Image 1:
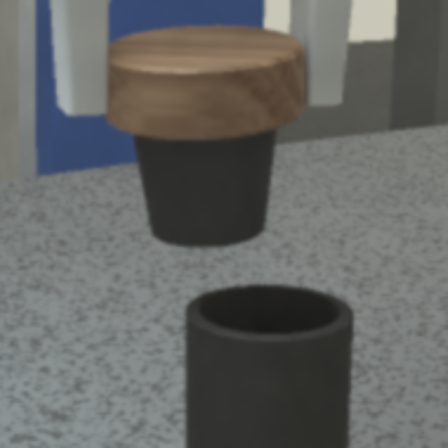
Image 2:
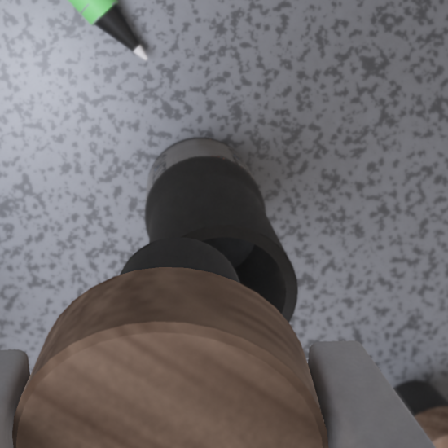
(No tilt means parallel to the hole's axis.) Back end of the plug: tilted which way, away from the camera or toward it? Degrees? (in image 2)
Away from the camera, 3°

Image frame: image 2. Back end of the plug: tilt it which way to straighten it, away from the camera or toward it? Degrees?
Toward the camera, 3°

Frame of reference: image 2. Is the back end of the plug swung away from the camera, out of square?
Yes

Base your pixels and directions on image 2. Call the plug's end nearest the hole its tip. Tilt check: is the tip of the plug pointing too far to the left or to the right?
right

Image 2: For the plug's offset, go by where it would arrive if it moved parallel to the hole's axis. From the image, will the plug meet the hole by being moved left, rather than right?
No

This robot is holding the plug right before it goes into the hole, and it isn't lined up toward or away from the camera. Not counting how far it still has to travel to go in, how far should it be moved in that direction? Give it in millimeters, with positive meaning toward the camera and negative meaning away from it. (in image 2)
-13 mm
